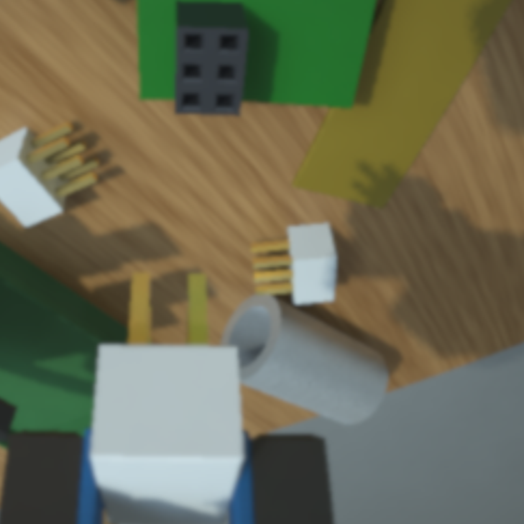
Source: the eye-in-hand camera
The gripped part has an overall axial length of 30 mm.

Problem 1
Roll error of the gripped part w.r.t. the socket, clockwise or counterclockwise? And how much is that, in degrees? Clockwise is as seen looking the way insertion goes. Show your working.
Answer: Across its tip, its midline runs from [135, 312] to [202, 313]
Matched to the socket, that would run from [135, 312] to [202, 313]
So it's rolled about 0°
=> 0 degrees
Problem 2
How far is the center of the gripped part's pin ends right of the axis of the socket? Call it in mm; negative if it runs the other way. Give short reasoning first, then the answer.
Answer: Tip at [168, 312], socket at [210, 73]
Gap along the axis ≈ 67.4 mm
Pushed straight in, it lands at [171, 82]
Its miss has a component of 39.4 px left
Scale that way ≈ 4.34 px/mm
Offset = 39.4 / 4.34 = 9.1 mm
=> -9.1
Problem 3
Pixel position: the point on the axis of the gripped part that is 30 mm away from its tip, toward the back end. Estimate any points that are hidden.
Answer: [166, 498]
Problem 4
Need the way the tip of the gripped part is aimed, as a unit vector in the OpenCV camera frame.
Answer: [0.02, -0.82, 0.57]
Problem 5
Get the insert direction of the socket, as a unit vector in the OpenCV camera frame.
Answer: [0.02, -0.82, 0.57]
